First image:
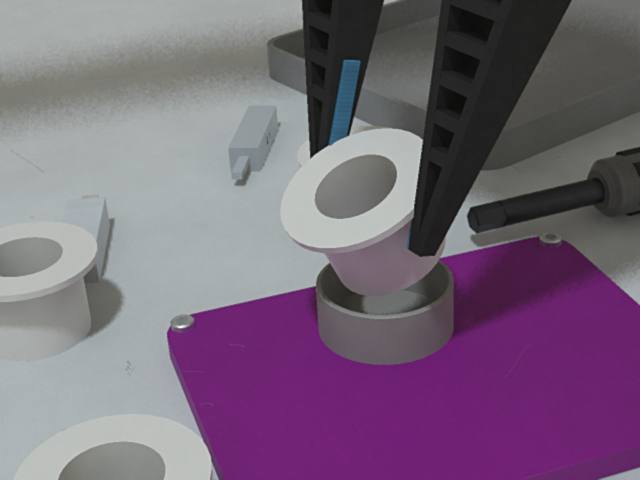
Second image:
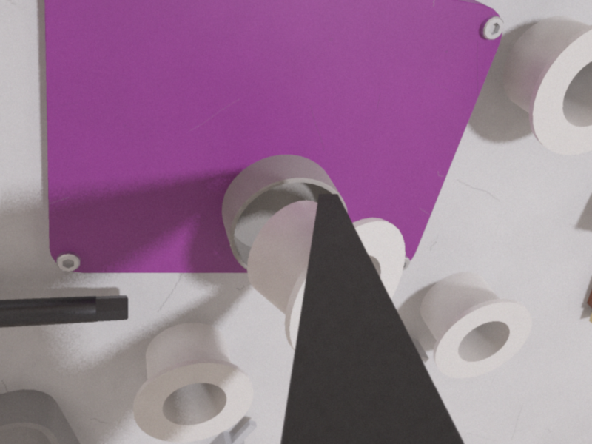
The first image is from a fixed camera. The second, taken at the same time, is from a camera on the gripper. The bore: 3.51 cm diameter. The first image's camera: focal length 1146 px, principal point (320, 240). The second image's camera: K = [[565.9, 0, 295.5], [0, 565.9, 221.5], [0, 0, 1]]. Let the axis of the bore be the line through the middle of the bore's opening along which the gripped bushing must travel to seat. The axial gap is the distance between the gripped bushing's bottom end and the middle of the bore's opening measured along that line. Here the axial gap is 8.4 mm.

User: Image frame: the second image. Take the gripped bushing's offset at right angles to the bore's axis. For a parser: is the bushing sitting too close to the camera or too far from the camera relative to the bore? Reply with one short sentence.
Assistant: It is too close to the camera.
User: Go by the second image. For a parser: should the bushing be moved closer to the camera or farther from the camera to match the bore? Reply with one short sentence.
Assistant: It should be moved farther from the camera.
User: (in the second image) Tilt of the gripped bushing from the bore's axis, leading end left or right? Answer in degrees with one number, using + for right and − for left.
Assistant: -24
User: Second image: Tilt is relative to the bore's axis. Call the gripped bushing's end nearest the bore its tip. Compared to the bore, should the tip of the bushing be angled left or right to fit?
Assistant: Right.
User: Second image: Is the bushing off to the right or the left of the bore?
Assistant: It's off to the left.
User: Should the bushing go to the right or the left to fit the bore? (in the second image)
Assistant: It should go to the right.
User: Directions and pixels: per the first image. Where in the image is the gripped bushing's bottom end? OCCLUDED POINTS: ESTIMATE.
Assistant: (390, 250)
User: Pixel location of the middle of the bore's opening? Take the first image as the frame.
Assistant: (384, 279)
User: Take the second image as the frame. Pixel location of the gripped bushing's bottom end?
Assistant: (290, 249)
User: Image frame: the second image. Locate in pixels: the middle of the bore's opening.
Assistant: (290, 231)
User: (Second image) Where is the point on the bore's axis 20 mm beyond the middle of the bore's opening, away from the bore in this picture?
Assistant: (309, 273)
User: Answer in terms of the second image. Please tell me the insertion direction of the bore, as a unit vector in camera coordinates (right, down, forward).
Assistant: [-0.26, -0.56, 0.79]
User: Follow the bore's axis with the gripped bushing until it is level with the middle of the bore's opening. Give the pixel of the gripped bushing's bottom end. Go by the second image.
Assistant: (283, 232)
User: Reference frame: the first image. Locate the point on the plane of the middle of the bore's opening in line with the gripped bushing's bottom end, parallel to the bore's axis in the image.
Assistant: (391, 277)
